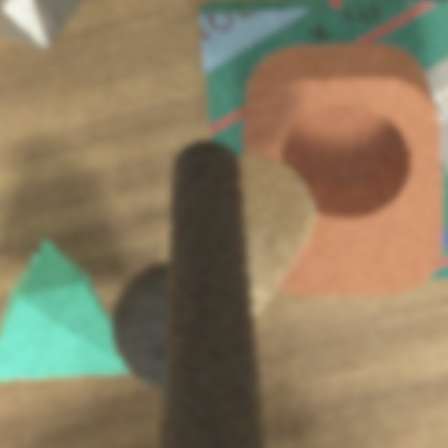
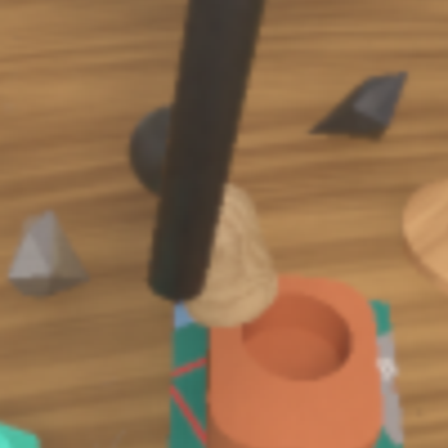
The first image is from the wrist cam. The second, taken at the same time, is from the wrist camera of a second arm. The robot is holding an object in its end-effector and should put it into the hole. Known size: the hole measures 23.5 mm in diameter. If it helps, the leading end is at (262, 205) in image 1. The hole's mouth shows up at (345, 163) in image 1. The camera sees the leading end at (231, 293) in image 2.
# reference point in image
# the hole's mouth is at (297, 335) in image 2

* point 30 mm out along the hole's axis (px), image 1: (355, 262)
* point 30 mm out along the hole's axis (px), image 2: (316, 236)
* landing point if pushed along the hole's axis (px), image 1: (264, 167)
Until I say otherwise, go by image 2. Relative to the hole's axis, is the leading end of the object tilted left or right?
right
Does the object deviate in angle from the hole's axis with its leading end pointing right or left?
right
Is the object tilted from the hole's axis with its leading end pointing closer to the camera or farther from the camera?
closer
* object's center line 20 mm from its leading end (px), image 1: (217, 264)
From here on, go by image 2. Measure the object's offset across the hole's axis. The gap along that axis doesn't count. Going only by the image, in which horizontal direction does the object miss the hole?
Leftward
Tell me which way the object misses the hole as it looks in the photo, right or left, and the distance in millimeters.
Left, 14.4 millimeters
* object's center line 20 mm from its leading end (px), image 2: (203, 219)
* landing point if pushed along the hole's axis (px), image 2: (227, 333)
